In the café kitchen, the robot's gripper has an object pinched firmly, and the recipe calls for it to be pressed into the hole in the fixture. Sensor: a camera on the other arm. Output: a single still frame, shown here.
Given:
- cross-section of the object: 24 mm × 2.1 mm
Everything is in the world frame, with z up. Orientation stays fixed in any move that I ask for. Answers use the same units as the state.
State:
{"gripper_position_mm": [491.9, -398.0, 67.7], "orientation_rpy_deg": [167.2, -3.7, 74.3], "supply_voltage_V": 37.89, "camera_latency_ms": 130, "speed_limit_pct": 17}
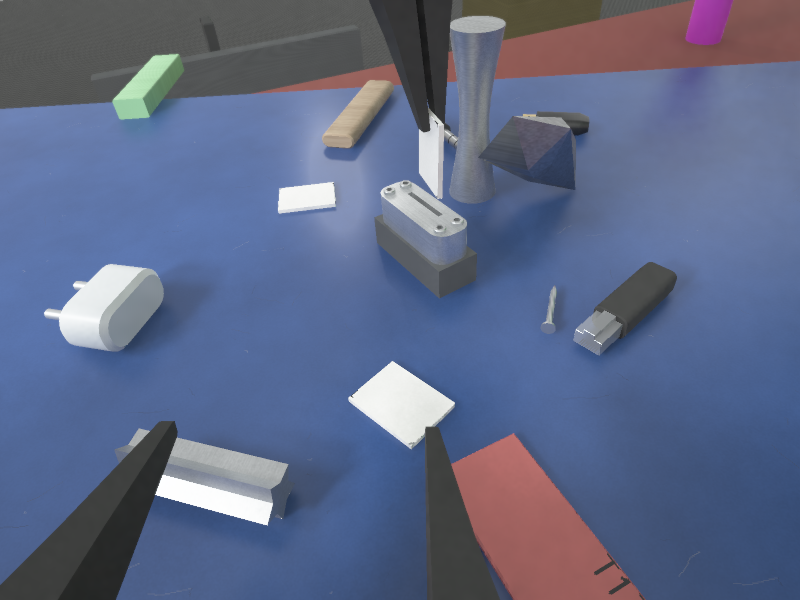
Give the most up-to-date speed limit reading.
17%

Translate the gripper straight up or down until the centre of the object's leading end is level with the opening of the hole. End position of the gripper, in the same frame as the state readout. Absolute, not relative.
[491.9, -398.0, 55.8]
